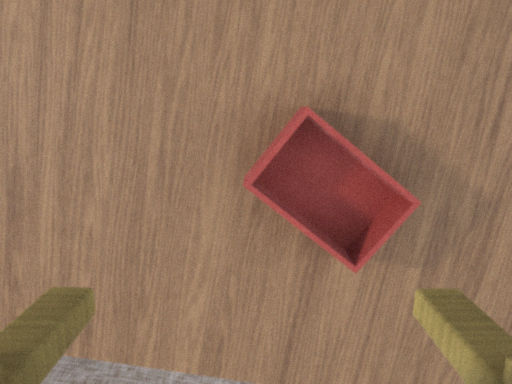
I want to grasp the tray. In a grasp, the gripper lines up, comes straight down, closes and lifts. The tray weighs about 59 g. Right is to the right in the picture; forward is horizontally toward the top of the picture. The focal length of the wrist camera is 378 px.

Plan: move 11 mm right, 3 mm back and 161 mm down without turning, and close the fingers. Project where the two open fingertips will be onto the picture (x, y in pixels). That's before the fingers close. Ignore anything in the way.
[203, 192] and [336, 192]

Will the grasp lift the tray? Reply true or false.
true

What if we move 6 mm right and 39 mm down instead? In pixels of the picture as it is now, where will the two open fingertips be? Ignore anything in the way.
[149, 253] and [388, 253]
